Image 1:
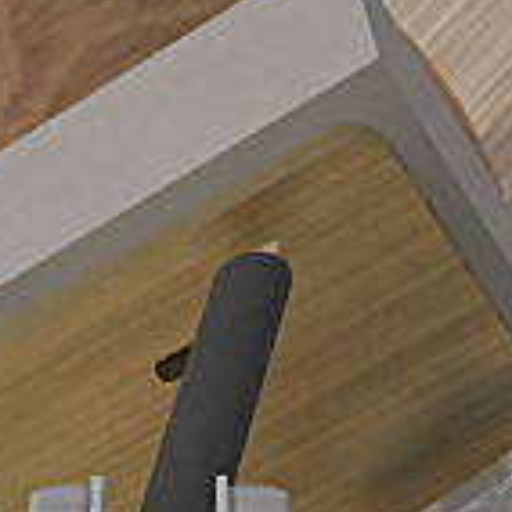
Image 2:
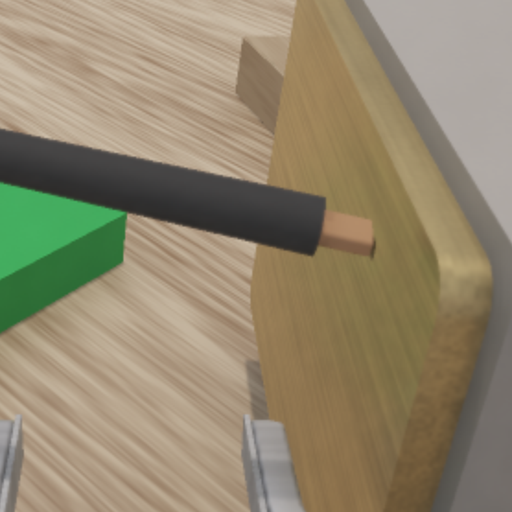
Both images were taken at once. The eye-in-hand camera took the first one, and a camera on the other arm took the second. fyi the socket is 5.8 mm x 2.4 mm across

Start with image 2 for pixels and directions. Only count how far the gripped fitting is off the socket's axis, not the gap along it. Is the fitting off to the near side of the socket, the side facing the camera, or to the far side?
near
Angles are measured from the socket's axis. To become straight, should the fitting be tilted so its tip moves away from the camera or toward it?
It should be tilted so its tip moves away from the camera.
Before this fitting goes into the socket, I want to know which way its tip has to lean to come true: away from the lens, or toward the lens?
Away from the lens
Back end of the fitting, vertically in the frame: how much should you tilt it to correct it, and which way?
8°, down
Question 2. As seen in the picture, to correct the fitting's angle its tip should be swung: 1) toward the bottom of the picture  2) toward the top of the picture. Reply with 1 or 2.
2
